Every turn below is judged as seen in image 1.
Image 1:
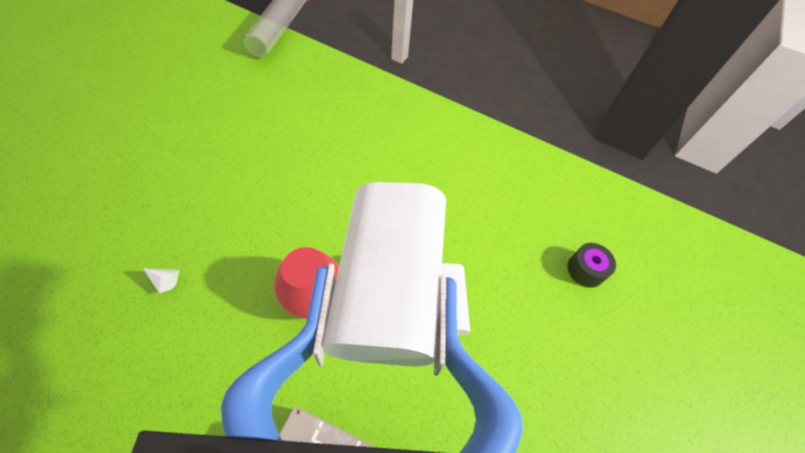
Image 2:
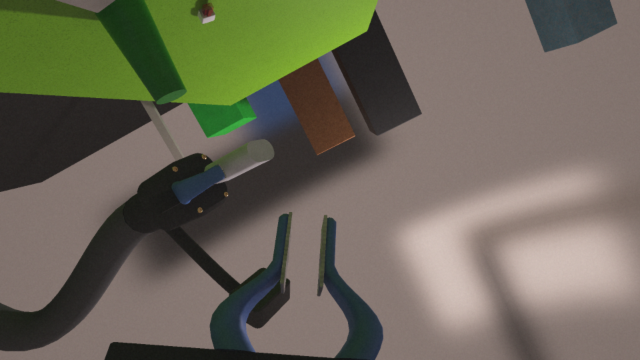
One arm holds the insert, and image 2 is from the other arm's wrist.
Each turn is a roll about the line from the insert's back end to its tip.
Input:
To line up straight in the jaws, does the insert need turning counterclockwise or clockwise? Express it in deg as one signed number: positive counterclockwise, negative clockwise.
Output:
-10
